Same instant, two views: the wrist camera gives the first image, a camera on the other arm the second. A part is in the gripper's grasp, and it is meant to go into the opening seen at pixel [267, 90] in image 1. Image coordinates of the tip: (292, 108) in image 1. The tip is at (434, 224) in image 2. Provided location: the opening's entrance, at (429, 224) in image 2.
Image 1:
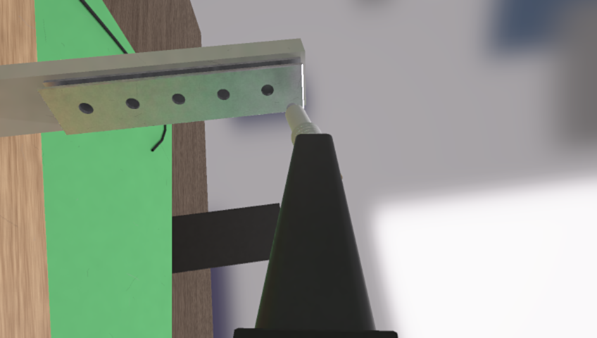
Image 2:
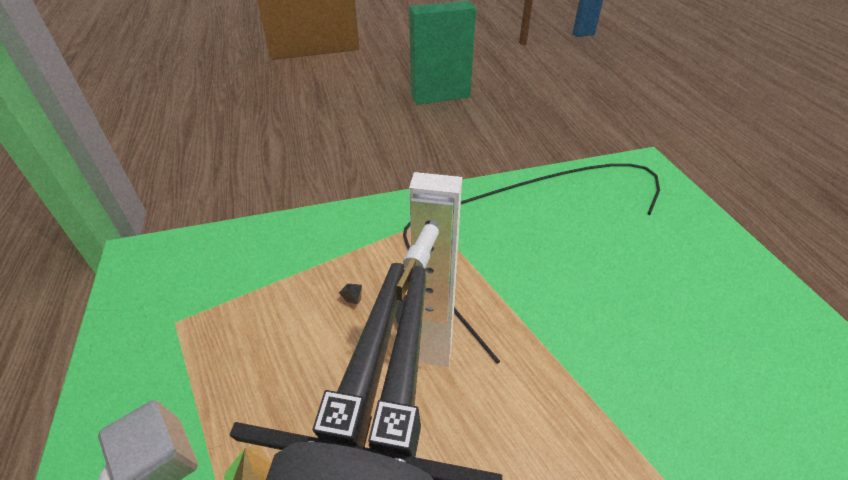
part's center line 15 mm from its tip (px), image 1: (299, 121)
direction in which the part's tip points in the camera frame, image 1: [-0.21, -0.56, 0.80]
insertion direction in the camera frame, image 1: [-0.14, -0.68, 0.72]
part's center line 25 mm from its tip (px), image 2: (421, 250)
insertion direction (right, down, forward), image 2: [0.17, -0.68, 0.71]
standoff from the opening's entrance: 11.0 mm
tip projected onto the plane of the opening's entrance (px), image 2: (437, 212)
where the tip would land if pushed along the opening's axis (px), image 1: (289, 96)

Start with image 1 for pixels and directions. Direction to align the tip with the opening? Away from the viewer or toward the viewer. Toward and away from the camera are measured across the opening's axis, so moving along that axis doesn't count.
toward

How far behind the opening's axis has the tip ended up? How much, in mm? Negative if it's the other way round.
5.4

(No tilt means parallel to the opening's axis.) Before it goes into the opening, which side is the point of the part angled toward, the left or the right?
It's angled toward the left.

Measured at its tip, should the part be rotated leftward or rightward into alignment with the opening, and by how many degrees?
Rightward, 6°

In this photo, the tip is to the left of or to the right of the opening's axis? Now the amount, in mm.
10.3 mm right

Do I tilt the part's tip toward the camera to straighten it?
Yes.

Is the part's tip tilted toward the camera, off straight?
No.
